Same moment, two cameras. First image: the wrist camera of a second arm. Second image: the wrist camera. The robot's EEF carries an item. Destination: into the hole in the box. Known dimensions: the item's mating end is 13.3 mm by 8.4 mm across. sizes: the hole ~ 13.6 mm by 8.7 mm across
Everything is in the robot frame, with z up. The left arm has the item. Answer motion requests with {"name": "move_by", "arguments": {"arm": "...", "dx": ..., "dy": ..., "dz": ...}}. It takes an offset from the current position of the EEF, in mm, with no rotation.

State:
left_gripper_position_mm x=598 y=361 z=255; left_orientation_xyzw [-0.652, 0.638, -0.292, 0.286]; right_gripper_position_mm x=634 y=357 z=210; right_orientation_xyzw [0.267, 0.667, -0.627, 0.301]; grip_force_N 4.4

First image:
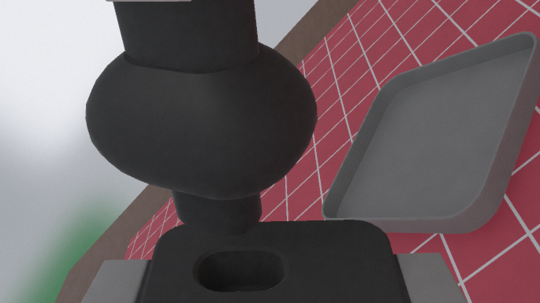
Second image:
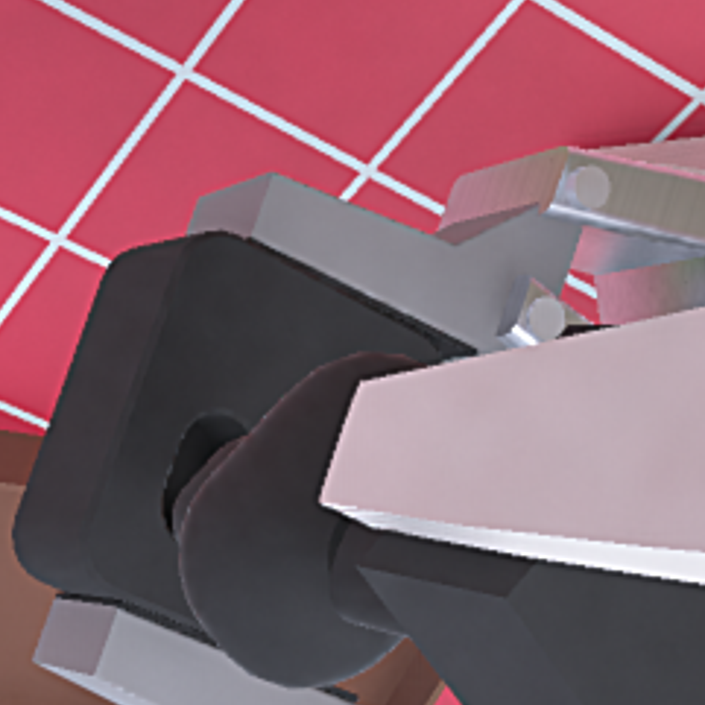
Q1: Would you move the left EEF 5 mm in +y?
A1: {"name": "move_by", "arguments": {"arm": "left", "dx": 0, "dy": 5, "dz": 0}}
